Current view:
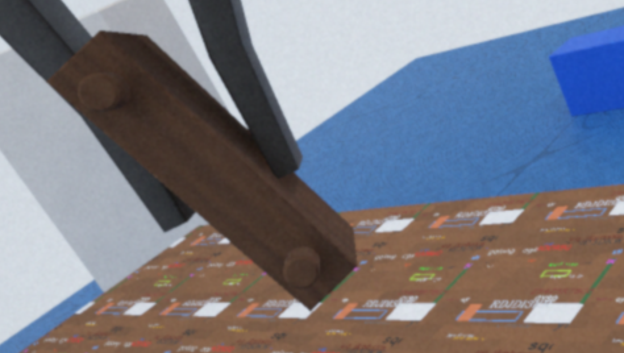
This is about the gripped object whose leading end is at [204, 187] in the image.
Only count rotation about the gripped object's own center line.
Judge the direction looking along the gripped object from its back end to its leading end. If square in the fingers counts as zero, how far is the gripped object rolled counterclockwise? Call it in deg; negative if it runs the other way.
-19

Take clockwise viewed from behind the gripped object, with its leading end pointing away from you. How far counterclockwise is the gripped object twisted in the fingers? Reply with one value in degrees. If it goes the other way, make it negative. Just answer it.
-19

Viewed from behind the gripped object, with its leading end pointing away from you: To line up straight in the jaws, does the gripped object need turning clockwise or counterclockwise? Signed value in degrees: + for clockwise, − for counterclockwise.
-19
